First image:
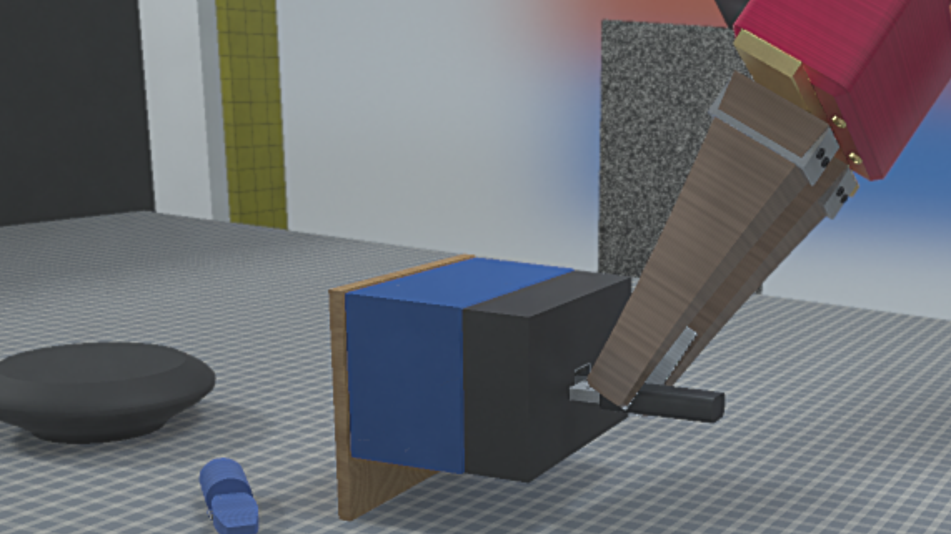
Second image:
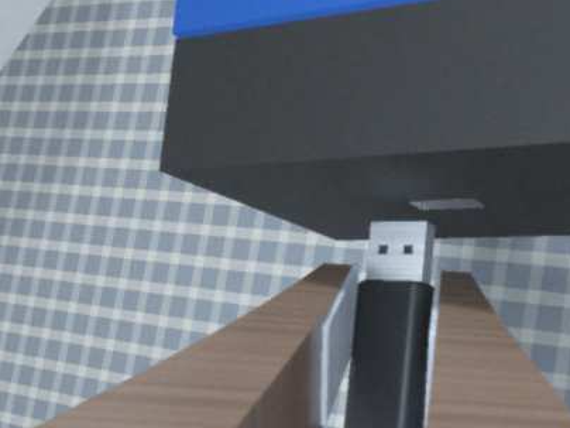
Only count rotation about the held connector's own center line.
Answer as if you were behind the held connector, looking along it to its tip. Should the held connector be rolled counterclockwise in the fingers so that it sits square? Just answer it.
no

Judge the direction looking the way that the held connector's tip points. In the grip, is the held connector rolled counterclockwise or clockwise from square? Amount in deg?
counterclockwise, 22°

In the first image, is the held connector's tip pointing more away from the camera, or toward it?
away
